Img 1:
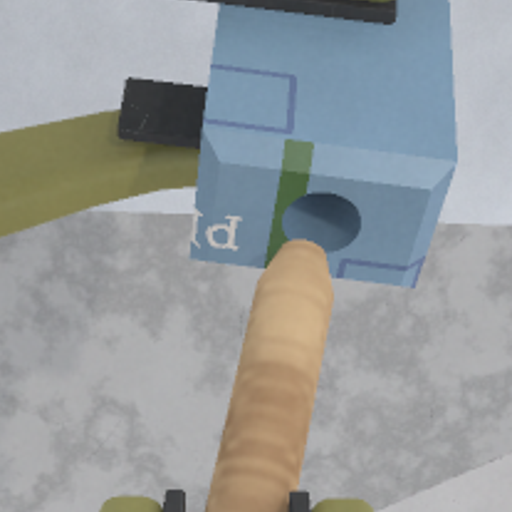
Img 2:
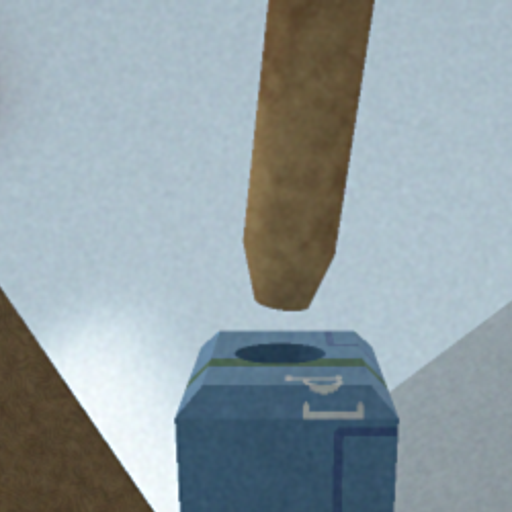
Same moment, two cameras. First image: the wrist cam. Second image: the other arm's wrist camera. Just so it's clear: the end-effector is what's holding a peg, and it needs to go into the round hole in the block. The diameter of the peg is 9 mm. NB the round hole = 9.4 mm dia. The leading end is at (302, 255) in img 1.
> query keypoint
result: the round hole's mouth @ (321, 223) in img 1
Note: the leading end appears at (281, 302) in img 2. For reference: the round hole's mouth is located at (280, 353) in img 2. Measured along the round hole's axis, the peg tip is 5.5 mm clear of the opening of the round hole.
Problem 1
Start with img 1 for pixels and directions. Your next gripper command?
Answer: Swing the peg's rear end 7 degrees right and 7 degrees closer to the camera, pivoting on its leading end. Move the peg 2 mm right. Then slide it straight in.
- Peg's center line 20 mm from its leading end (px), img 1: (272, 400)
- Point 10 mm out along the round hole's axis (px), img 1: (318, 284)
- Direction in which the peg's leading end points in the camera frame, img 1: [0.20, -0.88, 0.43]
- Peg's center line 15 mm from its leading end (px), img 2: (303, 139)
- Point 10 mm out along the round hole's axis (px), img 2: (279, 252)
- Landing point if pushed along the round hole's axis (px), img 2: (282, 357)
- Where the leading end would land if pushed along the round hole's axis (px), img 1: (304, 222)
